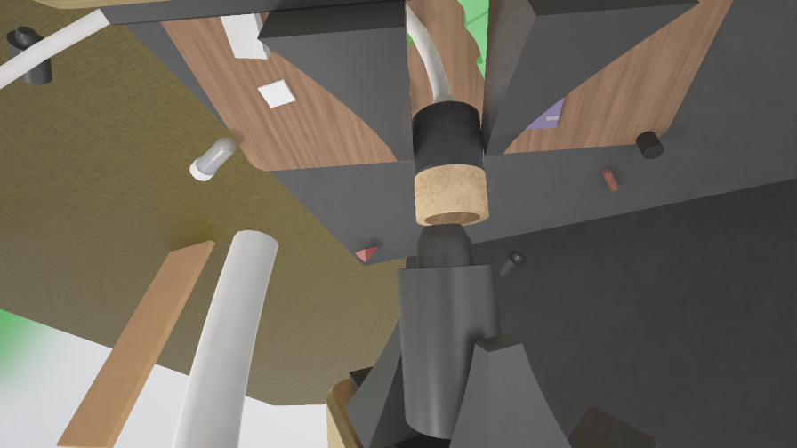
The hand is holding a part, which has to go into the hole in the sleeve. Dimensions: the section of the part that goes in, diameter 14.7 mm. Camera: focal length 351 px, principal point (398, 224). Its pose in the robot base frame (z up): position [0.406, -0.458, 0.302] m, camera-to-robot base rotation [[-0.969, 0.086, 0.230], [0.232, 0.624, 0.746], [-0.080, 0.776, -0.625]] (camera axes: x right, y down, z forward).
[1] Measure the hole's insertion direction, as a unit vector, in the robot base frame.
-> [0.00, -0.45, -0.89]

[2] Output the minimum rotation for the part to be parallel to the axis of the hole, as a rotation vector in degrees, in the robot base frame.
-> [7, 0, 0]

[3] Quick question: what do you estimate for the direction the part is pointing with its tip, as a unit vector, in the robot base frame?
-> [0.00, -0.55, -0.84]

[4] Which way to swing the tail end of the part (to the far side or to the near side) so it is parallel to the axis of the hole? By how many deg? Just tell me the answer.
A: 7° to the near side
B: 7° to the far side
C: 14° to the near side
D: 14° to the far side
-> A

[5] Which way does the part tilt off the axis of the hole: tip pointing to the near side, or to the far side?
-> near side

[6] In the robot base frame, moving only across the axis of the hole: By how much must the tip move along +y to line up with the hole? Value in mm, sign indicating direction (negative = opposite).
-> 0.5
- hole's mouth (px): (452, 219)
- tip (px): (442, 226)
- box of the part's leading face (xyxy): [423, 223, 461, 228]
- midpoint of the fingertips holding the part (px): (453, 314)
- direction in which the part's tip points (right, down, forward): [-0.06, -0.99, 0.11]
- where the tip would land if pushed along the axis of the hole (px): (441, 219)
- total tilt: 7°
